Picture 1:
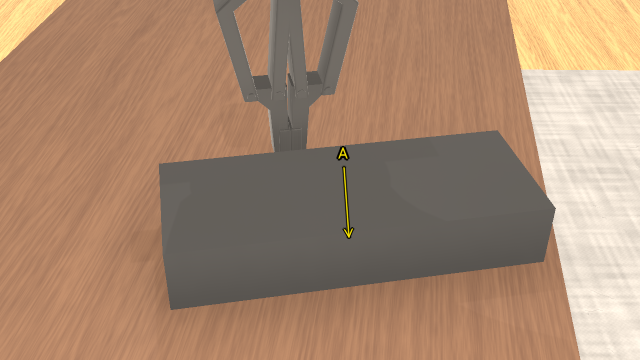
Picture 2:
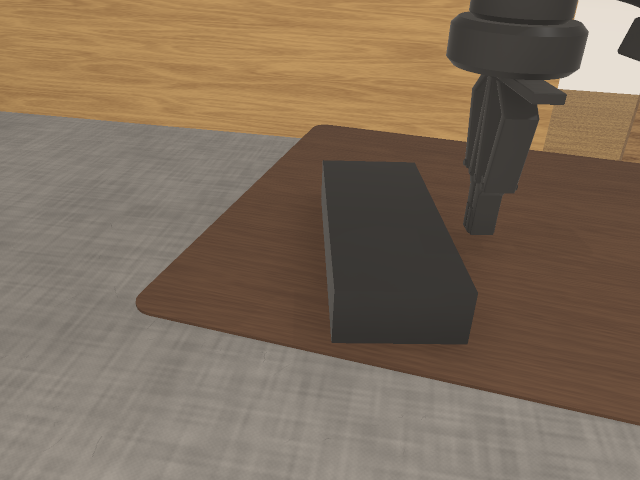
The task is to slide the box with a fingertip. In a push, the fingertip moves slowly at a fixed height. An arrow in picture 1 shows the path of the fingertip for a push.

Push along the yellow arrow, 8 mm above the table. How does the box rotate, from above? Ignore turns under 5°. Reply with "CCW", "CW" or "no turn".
no turn
